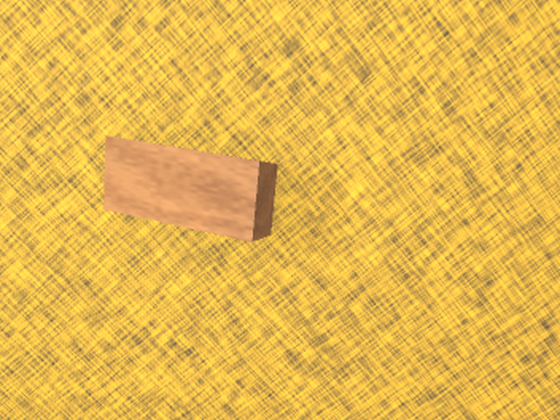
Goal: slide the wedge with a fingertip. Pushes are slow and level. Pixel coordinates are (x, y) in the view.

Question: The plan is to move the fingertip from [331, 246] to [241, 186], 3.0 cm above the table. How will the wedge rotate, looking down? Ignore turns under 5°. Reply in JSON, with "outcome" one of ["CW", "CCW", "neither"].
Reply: {"outcome": "CCW"}
